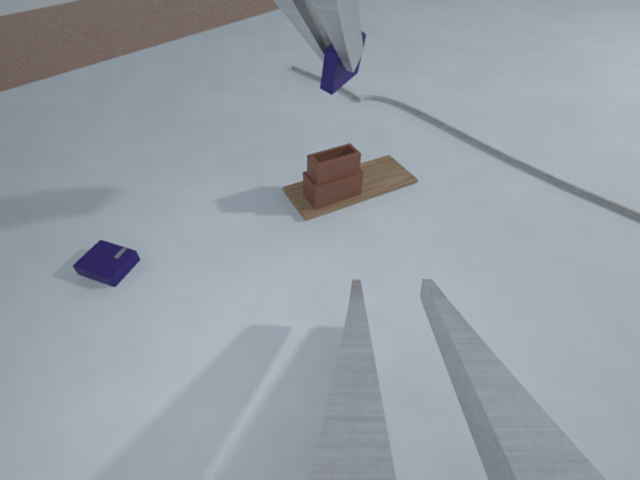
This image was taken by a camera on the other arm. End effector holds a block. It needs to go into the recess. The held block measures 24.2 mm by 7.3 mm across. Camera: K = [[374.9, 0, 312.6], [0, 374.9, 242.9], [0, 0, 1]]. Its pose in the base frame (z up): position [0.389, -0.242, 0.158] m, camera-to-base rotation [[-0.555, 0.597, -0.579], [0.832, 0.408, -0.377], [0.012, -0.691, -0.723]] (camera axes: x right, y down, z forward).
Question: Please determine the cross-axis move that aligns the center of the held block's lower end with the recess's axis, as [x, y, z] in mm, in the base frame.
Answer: [-0.9, -0.7, 0.0]
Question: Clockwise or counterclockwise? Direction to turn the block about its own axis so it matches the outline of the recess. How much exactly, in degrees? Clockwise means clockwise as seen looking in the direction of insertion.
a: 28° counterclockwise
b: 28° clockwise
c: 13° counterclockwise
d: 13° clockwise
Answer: b
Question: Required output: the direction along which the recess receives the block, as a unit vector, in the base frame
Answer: [0.00, 0.00, -1.00]
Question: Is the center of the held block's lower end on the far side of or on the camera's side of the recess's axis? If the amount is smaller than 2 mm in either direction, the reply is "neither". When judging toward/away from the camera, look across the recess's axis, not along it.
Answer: neither
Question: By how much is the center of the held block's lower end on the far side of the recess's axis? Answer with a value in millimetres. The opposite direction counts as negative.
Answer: -1.1
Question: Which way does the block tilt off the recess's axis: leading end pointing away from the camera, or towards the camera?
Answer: Away
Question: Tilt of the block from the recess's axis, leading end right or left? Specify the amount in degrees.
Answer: 6° left
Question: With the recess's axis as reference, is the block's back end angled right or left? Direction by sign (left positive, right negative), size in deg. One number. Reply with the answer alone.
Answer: -6
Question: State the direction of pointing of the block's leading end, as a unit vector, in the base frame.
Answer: [-0.12, -0.19, -0.97]
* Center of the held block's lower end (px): (339,82)
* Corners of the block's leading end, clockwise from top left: (322,89), (346,69), (355,74), (331,94)
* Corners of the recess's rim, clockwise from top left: (312,155), (349,145), (356,152), (318,162)
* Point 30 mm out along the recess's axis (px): (337,105)
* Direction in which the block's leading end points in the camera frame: [-0.10, 0.52, 0.84]
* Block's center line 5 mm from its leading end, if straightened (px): (339,71)
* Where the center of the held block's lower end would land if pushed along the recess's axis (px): (334,154)
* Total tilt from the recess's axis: 13°
